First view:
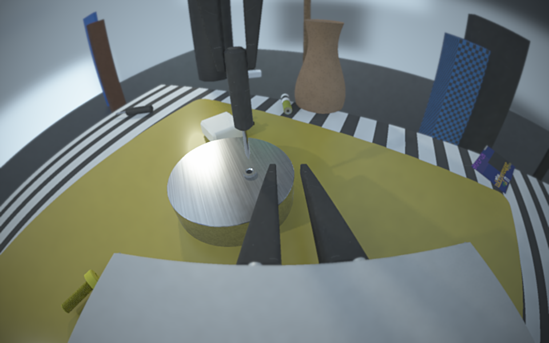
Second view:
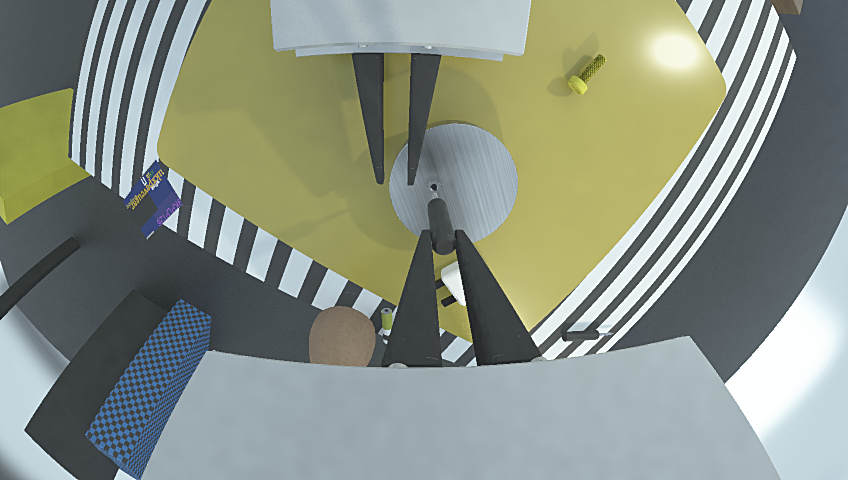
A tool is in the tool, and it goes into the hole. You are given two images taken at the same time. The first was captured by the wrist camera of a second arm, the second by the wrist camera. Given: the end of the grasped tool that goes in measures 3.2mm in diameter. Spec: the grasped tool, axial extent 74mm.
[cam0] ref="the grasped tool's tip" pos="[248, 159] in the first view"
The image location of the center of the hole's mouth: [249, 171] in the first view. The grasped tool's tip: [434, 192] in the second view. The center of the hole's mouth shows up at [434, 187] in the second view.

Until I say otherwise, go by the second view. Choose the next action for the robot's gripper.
It's lined up and straight, so slide it straight in.
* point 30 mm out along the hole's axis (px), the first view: [245, 135]
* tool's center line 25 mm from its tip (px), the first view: [244, 127]
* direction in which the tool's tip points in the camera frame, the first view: [0.04, 0.75, 0.66]
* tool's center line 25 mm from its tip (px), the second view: [436, 206]
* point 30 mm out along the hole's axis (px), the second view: [436, 202]
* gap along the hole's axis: 1.08 cm
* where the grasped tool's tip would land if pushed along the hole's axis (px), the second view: [433, 187]
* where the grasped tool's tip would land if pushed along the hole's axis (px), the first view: [250, 171]
